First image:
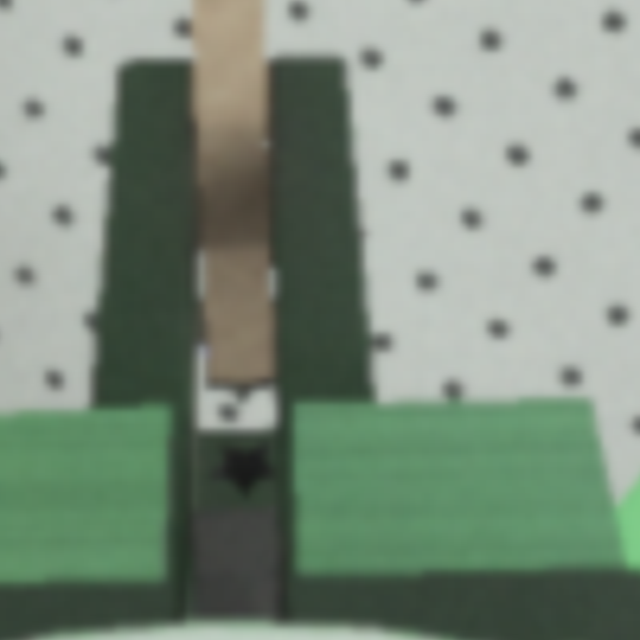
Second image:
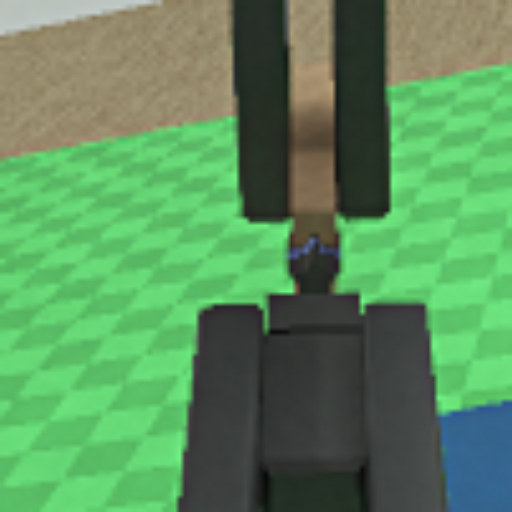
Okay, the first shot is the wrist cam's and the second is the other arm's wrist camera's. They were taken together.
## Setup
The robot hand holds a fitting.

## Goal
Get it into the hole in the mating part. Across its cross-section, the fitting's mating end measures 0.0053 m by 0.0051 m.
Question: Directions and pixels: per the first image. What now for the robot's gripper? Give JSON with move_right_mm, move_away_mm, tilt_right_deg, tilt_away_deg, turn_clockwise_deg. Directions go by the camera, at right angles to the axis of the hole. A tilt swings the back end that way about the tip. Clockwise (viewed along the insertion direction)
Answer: {"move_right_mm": 0.0, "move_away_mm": 0.0, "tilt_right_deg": 0, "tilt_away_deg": 0, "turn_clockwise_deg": 0}
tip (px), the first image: (242, 380)
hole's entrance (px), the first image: (244, 466)
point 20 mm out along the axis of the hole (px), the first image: (237, 246)
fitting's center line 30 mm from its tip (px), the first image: (230, 24)
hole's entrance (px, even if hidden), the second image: (314, 331)
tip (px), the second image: (314, 281)
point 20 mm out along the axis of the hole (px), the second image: (314, 216)
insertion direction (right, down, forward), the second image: [0.00, 0.41, -0.91]
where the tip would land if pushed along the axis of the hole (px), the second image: (314, 331)
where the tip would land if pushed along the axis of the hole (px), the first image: (244, 466)
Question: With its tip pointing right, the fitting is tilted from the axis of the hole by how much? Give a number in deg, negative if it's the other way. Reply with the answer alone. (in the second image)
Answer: 0
